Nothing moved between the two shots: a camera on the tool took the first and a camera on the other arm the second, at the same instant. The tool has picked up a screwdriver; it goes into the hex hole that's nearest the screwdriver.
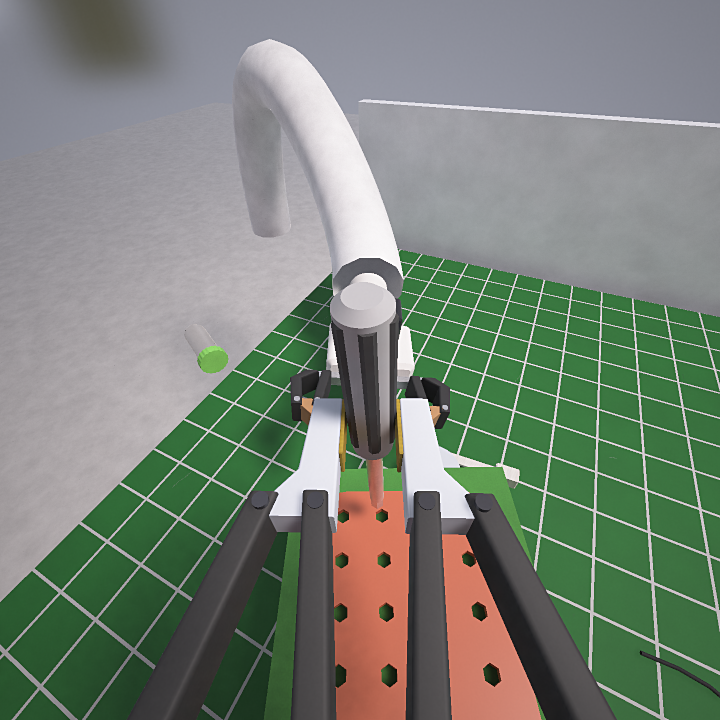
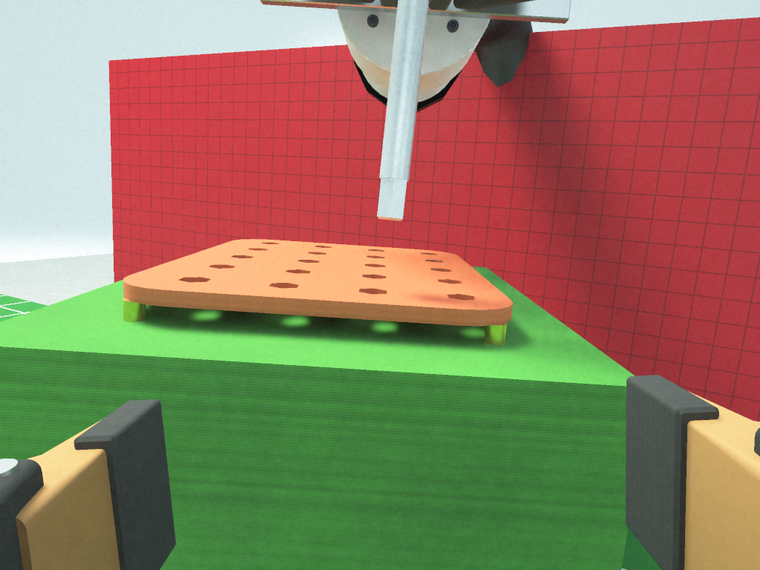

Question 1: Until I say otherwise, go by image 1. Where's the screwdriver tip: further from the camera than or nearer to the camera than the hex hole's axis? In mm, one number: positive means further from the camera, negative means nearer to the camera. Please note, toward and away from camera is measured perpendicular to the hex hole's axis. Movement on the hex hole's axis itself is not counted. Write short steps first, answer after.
Image 1: lower end at (377, 502), hex hole at (381, 515)
Image 2: lower end at (389, 219), hex hole at (373, 291)
Let g be the gap along the axis, d the offset away from image 1's camera, and s the offset to the right in image 1
s ≈ -2.9 mm
In image 1 it looks 6.4 mm out along the axis: 0.37 g + 0.93 d + 0.02 s = 6.4
In image 2 it looks 18.1 mm out along the axis: 0.98 g - 0.19 d + 0.02 s = 18.1
Solving: g = 18.5 mm, d = -0.4 mm
Answer: -0.4

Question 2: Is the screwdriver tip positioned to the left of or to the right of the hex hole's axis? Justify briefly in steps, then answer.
Lower end at (377, 502), hex hole at (381, 515)
Gap along the axis ≈ 18.4 mm
Pushed straight in, it lands at (376, 515)
Its miss has a component of 5.0 px to the left
Scale that way ≈ 1.72 px/mm
Offset = 5.0 / 1.72 = 2.9 mm
Answer: Left

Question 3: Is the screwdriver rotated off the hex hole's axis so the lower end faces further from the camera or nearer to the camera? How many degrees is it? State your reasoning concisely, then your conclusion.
Lower end at (377, 502)
50 mm back along its center line: (374, 463)
If it were straight, that would be at (378, 454)
The difference has a component of 8.6 px nearer to the camera
At about 2.02 px/mm, that's 8.6 / 2.02 = 4.3 mm
Its back end leans asin(4.3 / 50) = 5° that way, so its lower end points further from the camera
Answer: Further, 5°

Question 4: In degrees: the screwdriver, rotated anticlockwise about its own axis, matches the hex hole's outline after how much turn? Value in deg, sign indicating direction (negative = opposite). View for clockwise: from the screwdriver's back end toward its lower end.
1

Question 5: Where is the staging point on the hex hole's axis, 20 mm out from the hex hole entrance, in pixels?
(382, 500)

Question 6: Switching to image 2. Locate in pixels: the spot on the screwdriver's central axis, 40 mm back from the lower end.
(407, 55)

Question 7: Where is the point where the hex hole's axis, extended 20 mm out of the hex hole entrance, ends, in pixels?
(378, 212)

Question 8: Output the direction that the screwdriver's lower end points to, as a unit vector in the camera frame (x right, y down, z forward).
[-0.11, 0.99, 0.09]

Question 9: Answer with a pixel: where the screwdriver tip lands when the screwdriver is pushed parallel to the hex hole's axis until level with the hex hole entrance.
(384, 291)

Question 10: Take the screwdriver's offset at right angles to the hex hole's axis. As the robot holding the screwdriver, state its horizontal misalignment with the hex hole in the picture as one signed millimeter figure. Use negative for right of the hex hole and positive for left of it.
-3.0 mm
